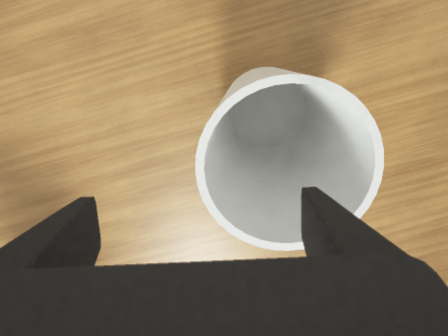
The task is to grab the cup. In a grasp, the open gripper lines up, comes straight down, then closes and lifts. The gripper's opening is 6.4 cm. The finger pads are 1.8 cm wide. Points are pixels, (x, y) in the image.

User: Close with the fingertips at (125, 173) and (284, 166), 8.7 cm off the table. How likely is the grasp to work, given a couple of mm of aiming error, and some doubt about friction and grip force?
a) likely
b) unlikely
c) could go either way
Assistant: c
